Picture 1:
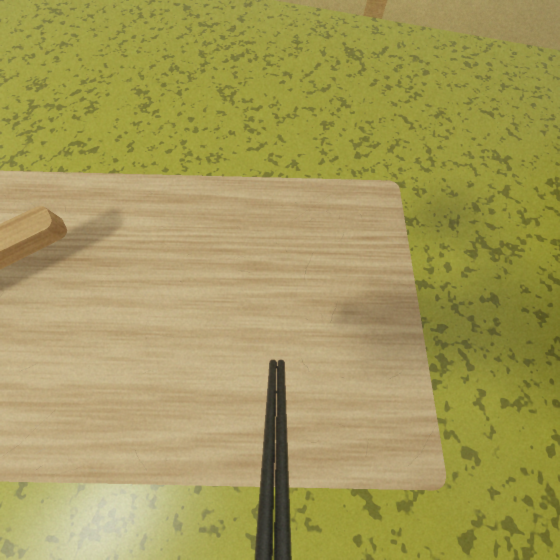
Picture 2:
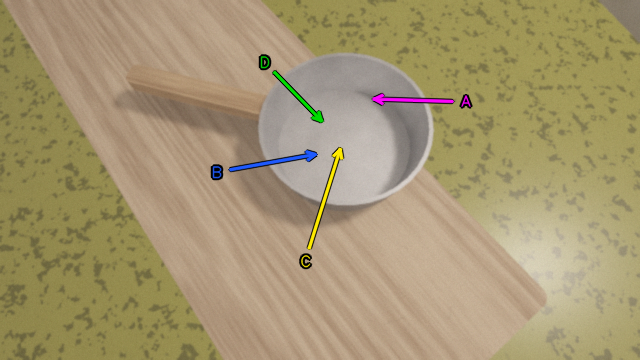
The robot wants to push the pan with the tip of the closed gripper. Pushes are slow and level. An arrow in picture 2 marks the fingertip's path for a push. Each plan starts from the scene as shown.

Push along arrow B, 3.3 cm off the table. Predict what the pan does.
It slides, and turns counterclockwise by about 15° (seen from above).

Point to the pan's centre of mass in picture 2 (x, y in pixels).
(333, 136)

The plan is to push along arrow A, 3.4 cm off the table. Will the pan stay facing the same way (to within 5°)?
No.
